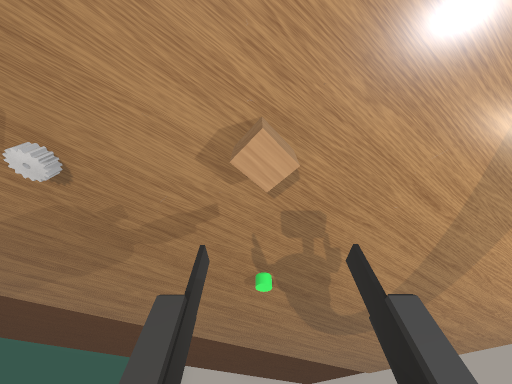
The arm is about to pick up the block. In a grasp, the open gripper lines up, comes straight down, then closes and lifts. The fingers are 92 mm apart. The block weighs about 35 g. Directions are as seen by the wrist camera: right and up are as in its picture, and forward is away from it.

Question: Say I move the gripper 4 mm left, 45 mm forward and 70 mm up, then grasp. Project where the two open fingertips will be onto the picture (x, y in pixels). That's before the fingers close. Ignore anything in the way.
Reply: (216, 159) and (318, 157)

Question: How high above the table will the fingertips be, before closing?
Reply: 18 mm

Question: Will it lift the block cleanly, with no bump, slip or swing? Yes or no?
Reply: Yes

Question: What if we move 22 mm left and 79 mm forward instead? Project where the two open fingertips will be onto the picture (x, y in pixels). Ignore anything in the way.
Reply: (207, 228) and (291, 227)

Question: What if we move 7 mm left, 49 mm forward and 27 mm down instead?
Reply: (214, 263) and (314, 263)

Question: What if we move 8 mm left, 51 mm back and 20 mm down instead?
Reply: (148, 354) and (400, 356)

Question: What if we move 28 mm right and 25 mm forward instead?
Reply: (251, 242) and (368, 241)

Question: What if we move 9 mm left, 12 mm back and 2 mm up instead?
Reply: (187, 256) and (344, 255)

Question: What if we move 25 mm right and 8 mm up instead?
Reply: (246, 240) and (387, 239)

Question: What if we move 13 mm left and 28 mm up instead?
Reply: (188, 210) and (329, 209)

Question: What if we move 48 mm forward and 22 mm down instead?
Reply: (221, 259) and (321, 258)
